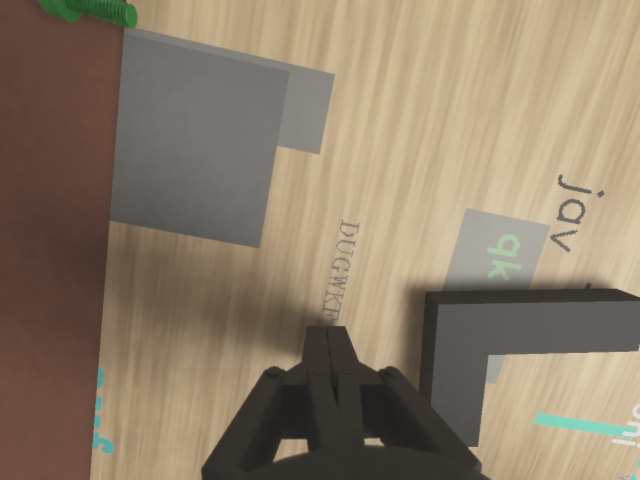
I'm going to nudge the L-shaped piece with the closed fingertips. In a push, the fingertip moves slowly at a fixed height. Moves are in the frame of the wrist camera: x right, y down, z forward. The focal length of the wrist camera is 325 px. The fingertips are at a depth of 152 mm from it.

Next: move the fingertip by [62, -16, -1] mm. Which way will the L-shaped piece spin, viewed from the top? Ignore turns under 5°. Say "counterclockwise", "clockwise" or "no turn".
clockwise
